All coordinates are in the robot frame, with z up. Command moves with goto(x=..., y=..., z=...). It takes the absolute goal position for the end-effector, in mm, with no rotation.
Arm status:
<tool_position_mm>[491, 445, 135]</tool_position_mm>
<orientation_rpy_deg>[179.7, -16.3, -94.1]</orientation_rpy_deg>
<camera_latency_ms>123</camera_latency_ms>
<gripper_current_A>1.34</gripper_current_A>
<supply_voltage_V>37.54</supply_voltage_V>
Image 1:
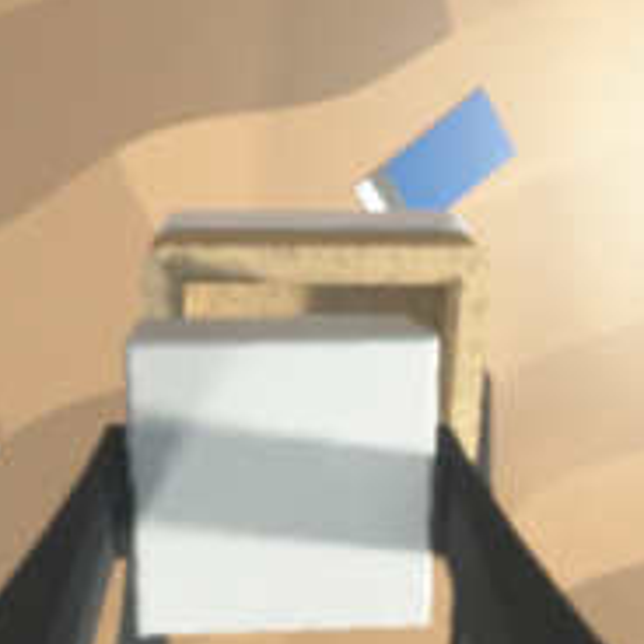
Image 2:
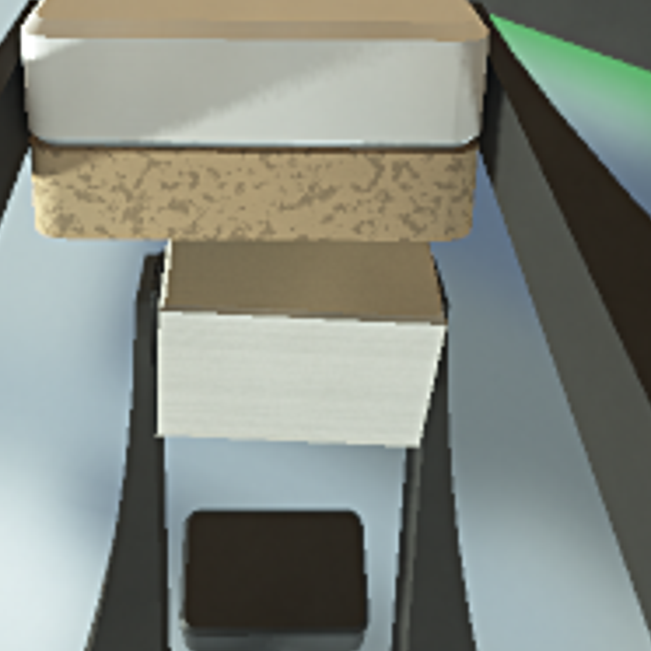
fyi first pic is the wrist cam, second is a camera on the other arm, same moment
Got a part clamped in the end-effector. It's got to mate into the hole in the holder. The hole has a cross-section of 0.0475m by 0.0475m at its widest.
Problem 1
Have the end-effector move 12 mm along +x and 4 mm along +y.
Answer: goto(x=503, y=449, z=135)
